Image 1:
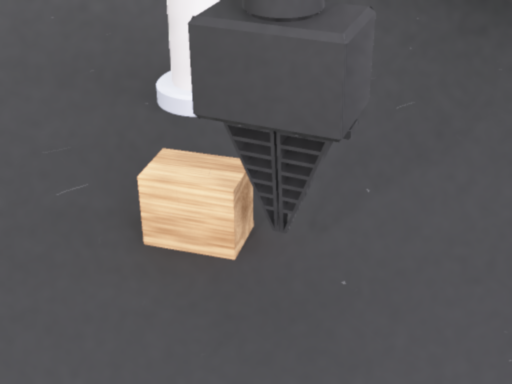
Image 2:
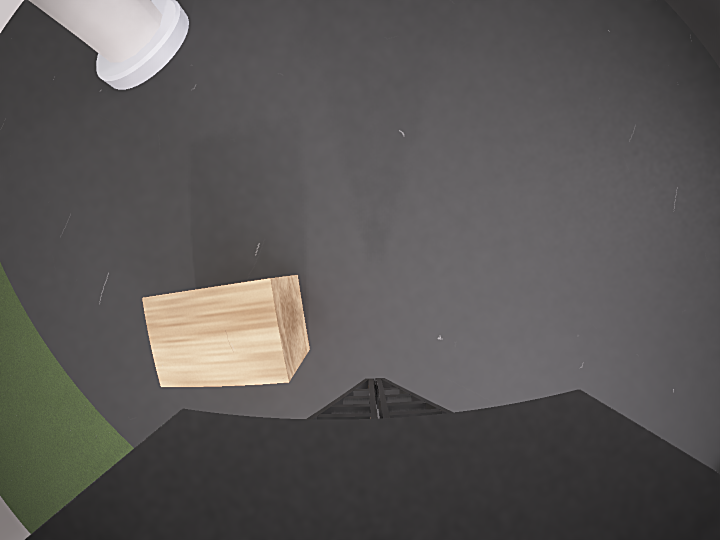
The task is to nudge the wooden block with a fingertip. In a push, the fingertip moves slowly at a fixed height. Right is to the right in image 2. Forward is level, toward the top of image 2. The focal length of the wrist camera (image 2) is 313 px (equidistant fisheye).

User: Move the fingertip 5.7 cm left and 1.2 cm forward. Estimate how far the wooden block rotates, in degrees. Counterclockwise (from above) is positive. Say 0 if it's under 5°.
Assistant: -11

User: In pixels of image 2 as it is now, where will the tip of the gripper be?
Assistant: (254, 356)

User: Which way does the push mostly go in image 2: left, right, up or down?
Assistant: left

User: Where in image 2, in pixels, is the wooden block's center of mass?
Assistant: (231, 327)

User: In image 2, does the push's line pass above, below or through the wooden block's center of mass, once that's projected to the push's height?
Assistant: Below it

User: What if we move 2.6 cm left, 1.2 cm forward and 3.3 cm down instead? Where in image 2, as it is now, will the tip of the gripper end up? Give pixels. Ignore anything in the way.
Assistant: (327, 343)

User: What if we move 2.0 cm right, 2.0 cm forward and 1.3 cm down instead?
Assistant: (413, 336)

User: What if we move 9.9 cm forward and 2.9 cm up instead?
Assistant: (378, 146)

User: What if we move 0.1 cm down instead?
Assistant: (374, 383)

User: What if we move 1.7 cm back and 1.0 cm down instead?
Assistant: (373, 407)

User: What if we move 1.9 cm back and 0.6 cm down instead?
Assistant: (373, 413)
